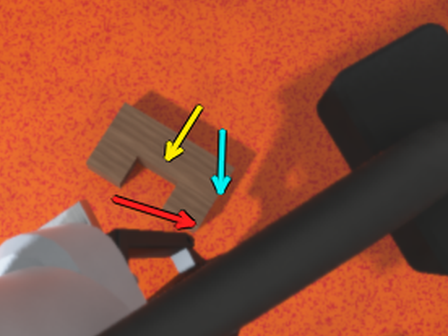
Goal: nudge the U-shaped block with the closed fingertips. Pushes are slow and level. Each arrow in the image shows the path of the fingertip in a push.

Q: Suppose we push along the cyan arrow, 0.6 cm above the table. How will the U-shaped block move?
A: It slides, and turns clockwise by about 25° (seen from above).
